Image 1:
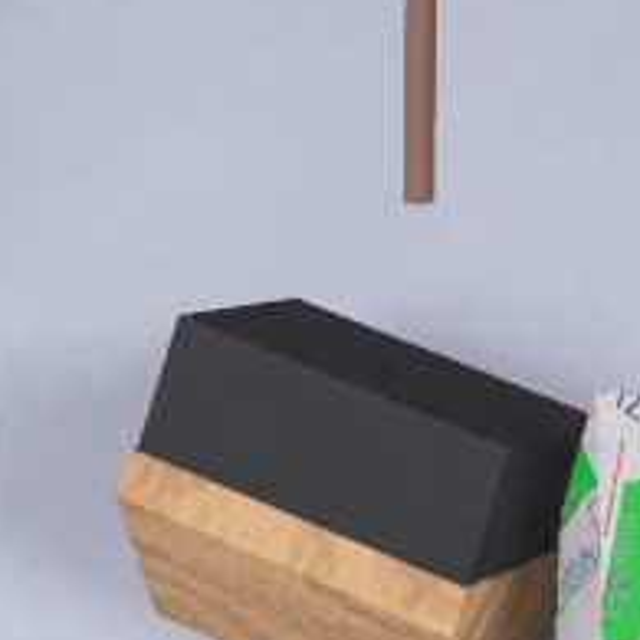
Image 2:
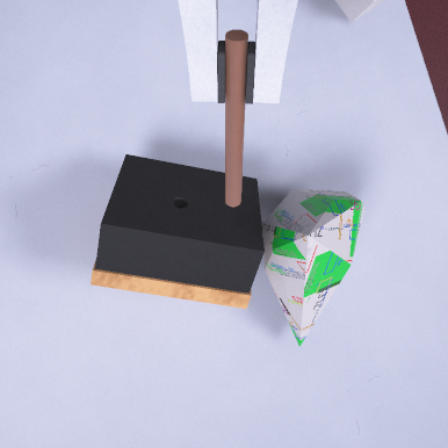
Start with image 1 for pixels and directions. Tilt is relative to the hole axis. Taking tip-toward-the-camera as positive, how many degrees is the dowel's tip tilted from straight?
-8 degrees

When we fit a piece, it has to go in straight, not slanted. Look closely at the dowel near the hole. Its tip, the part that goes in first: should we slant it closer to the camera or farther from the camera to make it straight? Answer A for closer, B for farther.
A

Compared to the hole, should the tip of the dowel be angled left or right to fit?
Left.

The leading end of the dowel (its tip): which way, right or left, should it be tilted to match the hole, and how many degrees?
Left, 16°

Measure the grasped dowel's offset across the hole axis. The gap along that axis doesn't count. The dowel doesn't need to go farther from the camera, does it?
Yes, it does.

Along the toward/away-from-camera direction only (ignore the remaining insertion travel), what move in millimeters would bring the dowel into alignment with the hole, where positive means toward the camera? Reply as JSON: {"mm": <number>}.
{"mm": -44}

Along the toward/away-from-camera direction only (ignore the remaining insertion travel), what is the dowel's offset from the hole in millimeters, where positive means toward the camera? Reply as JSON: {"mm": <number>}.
{"mm": 44}
